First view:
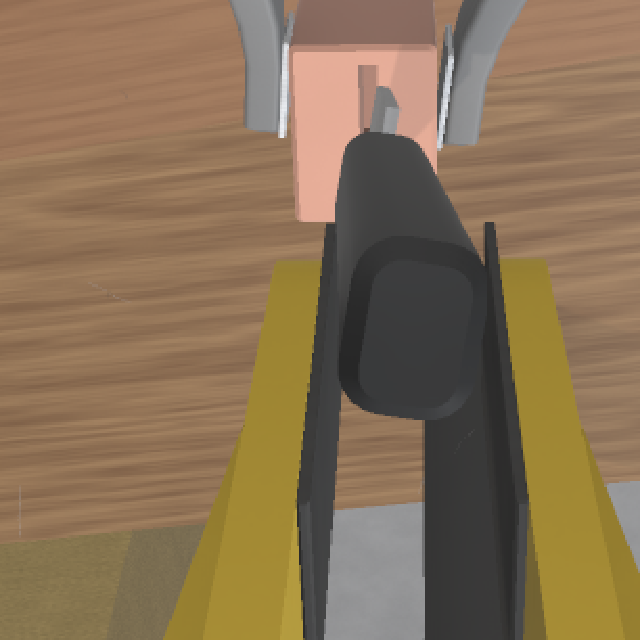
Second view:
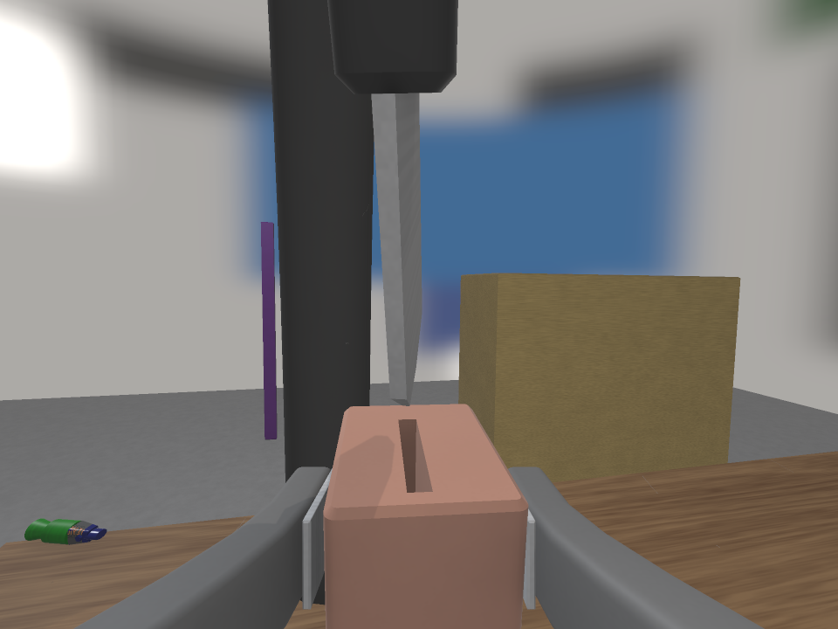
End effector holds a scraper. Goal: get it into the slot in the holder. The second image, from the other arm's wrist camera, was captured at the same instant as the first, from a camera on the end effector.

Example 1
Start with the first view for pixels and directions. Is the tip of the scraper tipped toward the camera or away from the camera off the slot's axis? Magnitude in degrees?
away, 20°
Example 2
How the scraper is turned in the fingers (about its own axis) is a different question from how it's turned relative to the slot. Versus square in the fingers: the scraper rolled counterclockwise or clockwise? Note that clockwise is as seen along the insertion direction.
clockwise
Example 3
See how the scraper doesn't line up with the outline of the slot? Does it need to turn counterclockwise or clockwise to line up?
counterclockwise
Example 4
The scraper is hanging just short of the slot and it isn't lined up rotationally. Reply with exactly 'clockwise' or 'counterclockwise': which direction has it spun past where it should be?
clockwise
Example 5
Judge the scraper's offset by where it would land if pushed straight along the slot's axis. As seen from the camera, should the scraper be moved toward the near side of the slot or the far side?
far
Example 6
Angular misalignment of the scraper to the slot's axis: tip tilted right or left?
left
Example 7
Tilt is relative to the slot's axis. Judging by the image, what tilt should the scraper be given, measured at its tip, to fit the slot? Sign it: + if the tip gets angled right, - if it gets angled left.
2°
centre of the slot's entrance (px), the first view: (368, 126)
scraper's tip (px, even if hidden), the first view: (370, 147)
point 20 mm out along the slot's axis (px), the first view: (366, 171)
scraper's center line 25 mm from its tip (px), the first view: (375, 166)
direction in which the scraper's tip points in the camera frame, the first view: [-0.06, -0.08, 0.99]
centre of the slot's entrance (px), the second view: (412, 449)
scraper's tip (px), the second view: (410, 385)
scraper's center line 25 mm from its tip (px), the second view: (405, 254)
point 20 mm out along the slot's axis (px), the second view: (413, 346)
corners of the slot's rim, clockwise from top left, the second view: (398, 419), (416, 419), (432, 491), (406, 492)
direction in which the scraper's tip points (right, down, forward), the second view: [0.02, 0.88, 0.48]
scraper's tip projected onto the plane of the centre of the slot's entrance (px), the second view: (409, 454)
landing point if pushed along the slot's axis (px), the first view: (372, 118)
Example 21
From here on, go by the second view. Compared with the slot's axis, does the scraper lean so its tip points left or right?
right
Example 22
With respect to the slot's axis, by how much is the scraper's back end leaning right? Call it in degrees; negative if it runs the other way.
-2
